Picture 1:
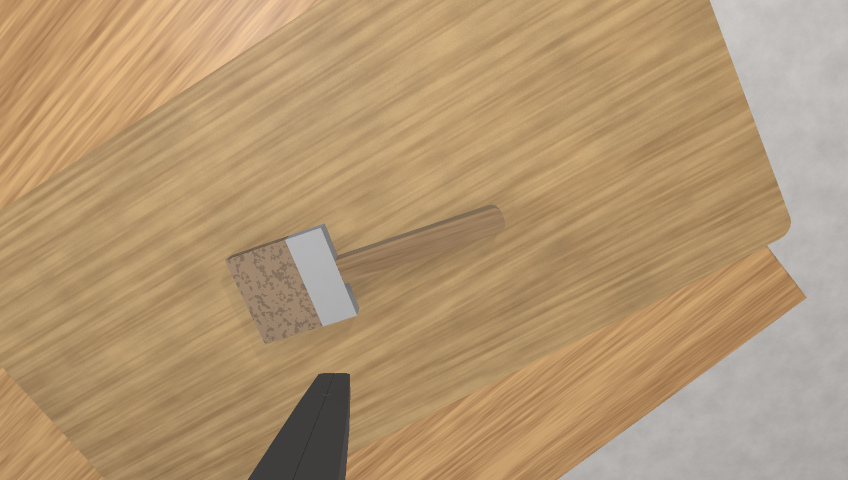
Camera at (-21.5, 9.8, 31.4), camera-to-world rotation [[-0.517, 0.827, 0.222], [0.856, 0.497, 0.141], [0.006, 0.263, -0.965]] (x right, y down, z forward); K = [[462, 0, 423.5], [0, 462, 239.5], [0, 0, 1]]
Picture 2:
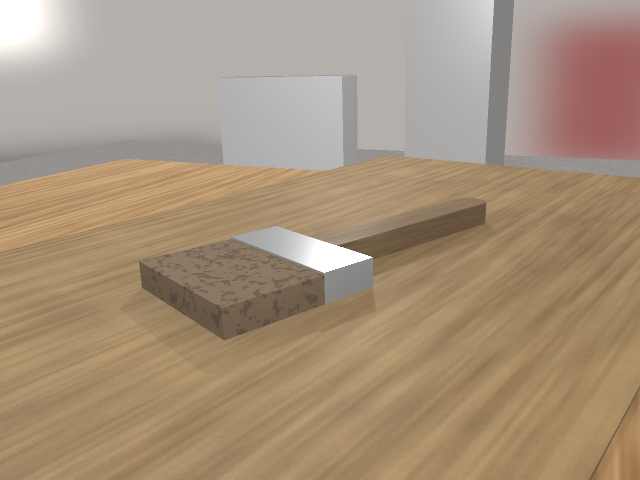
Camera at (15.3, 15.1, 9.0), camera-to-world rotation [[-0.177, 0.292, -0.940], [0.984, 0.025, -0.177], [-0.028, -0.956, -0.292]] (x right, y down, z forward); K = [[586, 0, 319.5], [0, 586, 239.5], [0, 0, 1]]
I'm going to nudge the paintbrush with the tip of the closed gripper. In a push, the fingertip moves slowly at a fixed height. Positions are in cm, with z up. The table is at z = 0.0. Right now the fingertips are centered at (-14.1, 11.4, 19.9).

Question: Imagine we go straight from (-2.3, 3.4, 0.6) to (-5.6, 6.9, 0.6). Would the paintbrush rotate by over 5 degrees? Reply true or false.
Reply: false
